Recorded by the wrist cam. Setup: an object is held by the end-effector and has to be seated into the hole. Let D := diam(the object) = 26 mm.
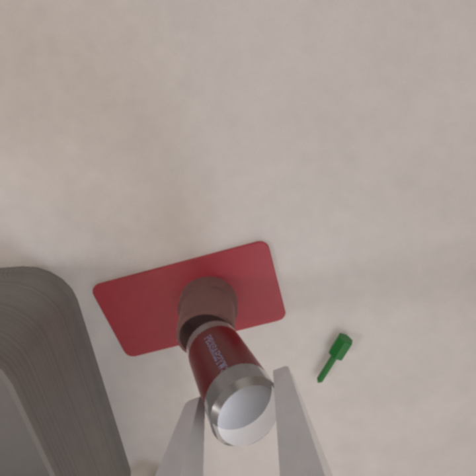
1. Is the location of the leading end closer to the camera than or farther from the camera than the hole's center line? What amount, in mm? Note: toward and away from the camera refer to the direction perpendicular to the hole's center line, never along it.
Closer, 1.8 mm
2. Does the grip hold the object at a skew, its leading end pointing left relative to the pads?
Yes
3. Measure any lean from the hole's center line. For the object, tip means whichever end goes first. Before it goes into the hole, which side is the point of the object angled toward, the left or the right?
It's angled toward the left.
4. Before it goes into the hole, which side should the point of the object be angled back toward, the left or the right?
It should be angled back toward the right.
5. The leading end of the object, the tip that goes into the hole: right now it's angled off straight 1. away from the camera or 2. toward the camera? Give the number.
1
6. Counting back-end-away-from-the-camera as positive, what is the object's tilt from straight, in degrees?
-15 degrees
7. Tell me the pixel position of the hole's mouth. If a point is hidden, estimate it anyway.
[206, 336]
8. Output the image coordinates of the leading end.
[212, 344]
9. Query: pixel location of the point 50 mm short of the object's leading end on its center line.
[248, 415]
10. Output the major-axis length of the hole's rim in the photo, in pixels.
53 px
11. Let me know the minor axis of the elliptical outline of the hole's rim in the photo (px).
42 px
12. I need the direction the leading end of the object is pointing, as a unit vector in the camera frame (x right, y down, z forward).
[-0.32, -0.15, 0.93]
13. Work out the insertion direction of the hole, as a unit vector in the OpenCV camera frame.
[-0.05, -0.38, 0.92]
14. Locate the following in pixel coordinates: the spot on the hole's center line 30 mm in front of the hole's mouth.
[202, 384]
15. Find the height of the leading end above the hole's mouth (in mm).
7.9 mm
